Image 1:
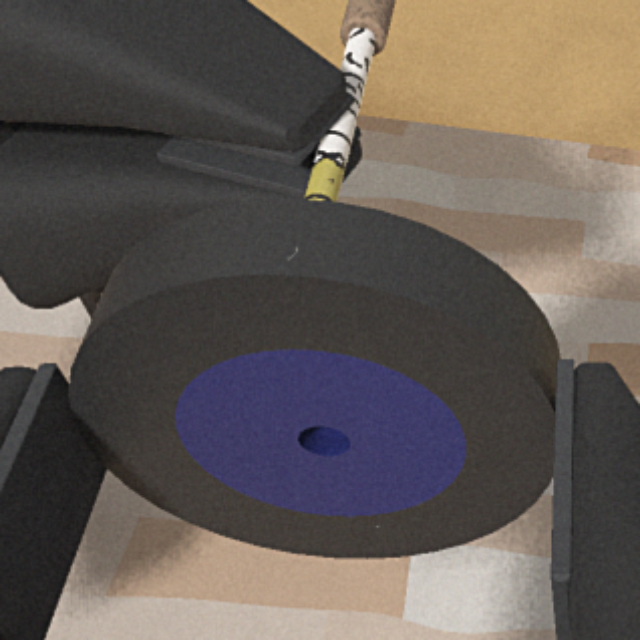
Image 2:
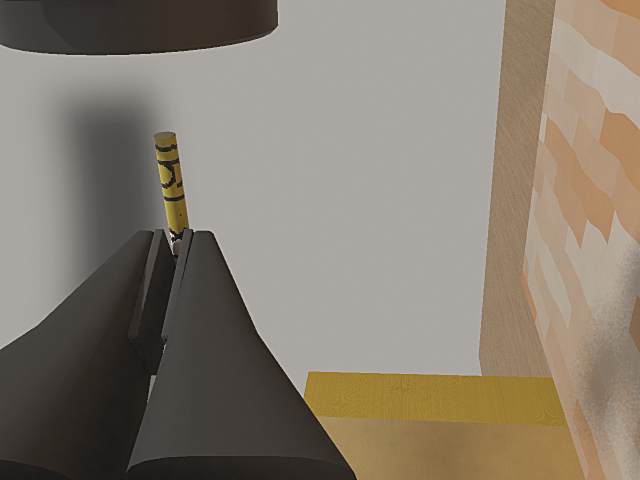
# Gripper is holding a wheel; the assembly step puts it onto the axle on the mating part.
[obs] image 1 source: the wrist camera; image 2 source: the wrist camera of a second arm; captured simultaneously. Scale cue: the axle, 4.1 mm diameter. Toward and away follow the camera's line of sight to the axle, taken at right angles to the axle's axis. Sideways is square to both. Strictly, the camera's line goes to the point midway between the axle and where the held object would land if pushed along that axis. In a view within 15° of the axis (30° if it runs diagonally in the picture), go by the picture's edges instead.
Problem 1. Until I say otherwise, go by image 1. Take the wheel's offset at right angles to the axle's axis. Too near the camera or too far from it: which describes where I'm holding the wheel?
Too near the camera.
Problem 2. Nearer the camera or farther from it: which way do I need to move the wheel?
Farther from it.
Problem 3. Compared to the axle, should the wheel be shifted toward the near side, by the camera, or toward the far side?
Toward the far side, 5.8 mm.
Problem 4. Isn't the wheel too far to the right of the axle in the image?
Yes
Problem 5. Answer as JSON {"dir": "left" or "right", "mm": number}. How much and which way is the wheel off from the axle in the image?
{"dir": "right", "mm": 6.5}
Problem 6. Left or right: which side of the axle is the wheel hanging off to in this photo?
right
